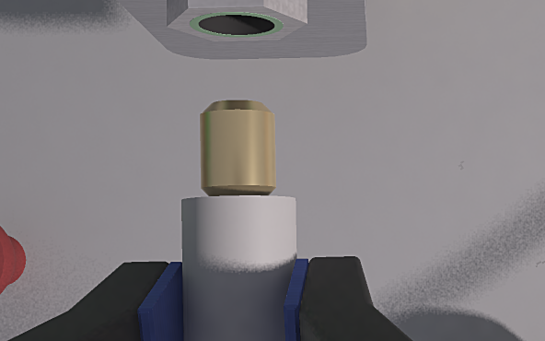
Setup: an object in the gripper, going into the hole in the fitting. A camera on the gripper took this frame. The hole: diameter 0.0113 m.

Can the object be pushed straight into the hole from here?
Yes. It's lined up and straight, so slide it straight in.
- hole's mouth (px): x=236, y=25
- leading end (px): x=237, y=104
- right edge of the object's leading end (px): x=263, y=104
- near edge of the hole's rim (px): x=236, y=14
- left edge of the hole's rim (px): x=198, y=24
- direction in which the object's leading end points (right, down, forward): [-0.02, -1.00, 0.02]
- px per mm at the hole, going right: 6.8
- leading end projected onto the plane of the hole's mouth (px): x=236, y=25
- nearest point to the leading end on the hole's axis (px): x=237, y=104
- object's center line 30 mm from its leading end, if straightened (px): x=239, y=308
